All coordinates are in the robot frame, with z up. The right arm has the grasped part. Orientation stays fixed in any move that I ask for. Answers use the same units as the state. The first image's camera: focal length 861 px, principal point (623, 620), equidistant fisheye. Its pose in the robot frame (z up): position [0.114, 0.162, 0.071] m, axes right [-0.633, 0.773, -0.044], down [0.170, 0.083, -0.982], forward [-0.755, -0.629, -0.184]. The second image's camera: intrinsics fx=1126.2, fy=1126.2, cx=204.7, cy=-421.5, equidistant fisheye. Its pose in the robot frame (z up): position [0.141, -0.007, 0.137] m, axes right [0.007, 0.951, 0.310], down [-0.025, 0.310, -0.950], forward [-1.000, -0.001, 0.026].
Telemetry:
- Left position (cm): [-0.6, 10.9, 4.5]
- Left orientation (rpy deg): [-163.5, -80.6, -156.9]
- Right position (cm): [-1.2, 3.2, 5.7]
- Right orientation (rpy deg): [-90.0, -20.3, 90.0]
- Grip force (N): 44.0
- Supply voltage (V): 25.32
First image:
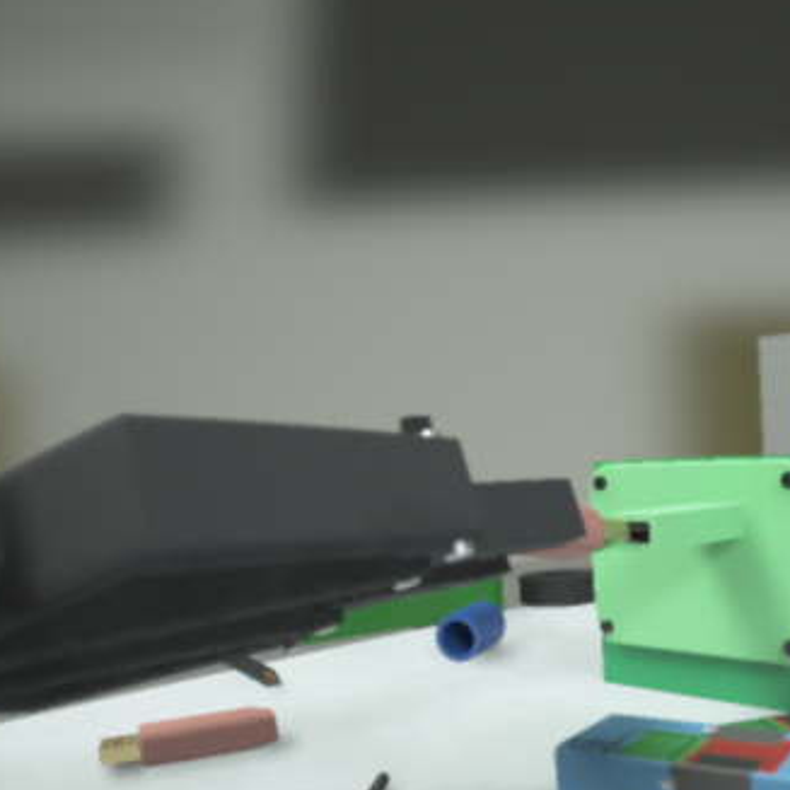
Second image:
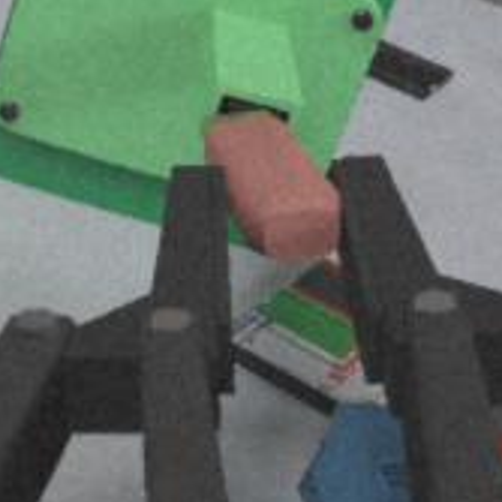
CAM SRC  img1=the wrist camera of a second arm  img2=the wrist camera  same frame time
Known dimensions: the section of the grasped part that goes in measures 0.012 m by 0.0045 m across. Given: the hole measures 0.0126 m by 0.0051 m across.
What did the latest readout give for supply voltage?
25.32 V

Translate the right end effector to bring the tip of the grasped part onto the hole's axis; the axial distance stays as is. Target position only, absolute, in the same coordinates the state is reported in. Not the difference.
[-1.2, 3.5, 5.8]
